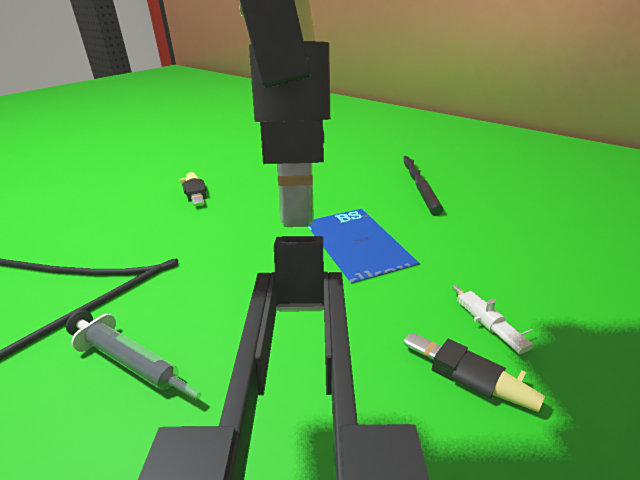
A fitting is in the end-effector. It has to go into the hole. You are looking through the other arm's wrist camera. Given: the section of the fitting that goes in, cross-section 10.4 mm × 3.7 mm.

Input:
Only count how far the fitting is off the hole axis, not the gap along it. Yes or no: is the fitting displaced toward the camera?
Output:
Yes
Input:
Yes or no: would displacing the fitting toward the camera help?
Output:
No
